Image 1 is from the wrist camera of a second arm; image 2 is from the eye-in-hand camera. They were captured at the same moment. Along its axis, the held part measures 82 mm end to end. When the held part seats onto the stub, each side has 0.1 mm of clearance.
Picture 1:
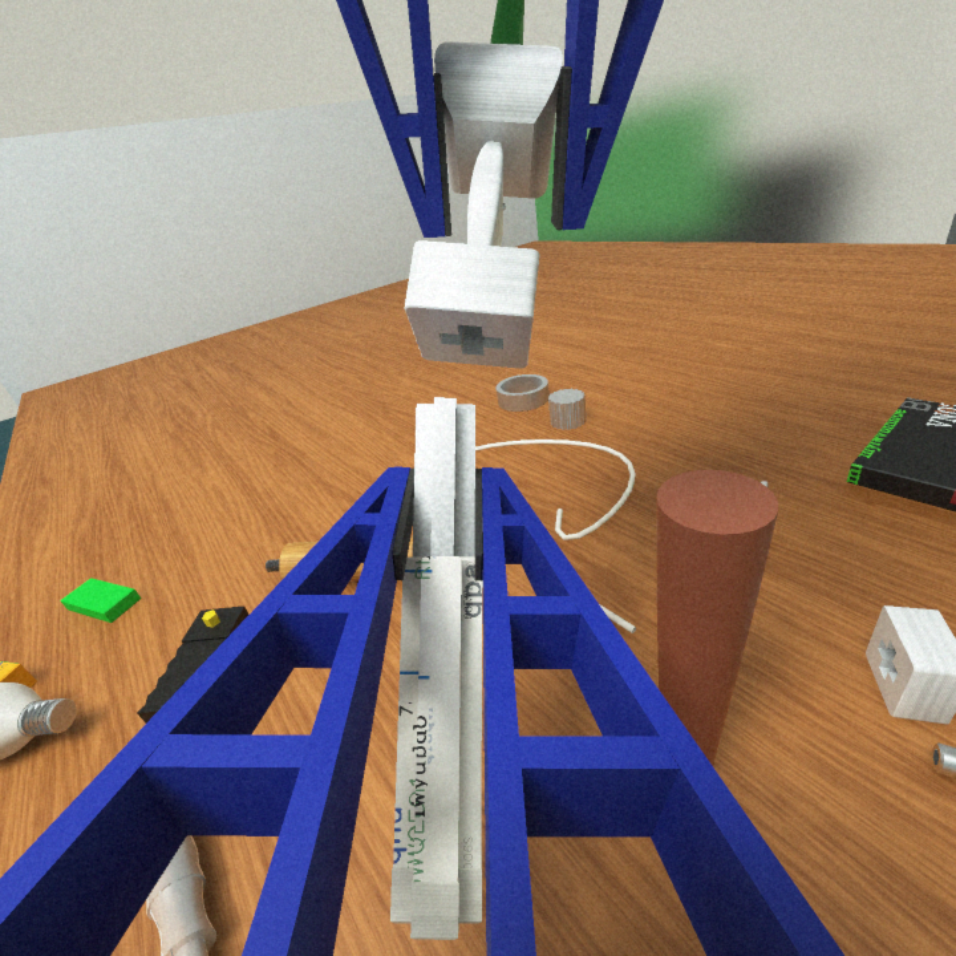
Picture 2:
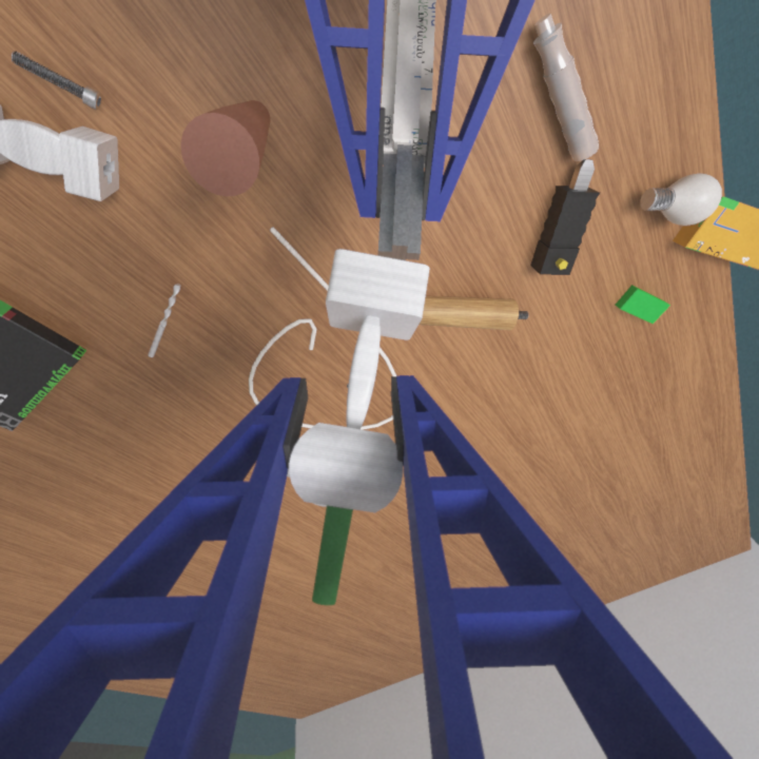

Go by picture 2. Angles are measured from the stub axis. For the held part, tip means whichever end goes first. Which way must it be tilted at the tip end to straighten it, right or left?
left
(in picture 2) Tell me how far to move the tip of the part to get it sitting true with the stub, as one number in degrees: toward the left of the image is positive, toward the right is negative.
6°
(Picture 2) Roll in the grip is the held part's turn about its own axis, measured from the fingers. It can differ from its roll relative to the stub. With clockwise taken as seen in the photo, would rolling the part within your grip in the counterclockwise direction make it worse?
No
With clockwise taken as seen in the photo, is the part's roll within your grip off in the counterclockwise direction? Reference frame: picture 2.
No
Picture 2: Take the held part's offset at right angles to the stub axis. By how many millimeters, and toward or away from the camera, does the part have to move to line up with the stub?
9.9 mm away from the camera.
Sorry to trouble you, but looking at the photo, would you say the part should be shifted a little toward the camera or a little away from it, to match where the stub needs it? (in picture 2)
away
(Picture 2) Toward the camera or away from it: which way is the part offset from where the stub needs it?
Toward
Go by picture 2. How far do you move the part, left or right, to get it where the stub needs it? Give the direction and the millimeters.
5.2 mm right
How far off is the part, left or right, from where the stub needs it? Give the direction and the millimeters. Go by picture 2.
5.2 mm left
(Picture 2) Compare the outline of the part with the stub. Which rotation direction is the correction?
Counterclockwise
